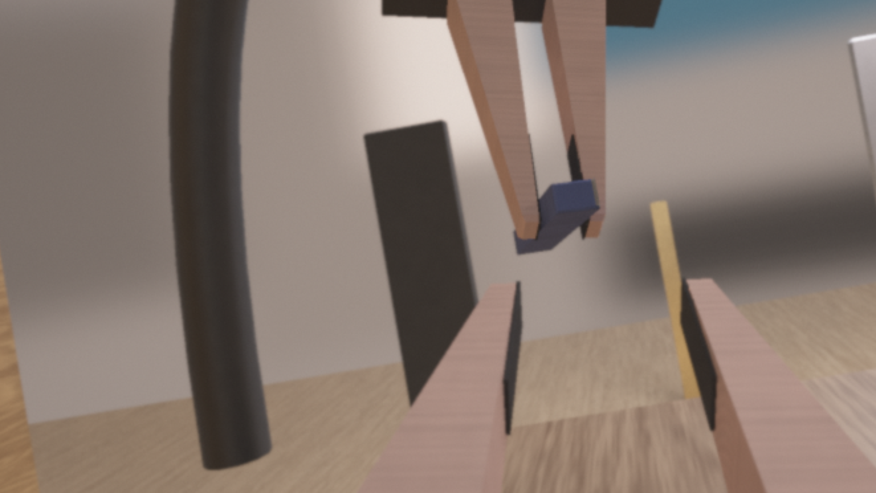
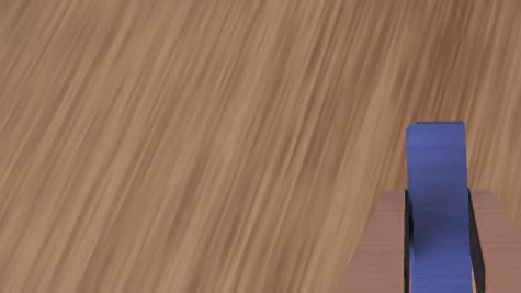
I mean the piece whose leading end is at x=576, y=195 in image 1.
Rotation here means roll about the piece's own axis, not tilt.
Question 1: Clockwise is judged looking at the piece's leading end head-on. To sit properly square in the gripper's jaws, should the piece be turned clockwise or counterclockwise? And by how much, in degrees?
7.5 degrees clockwise
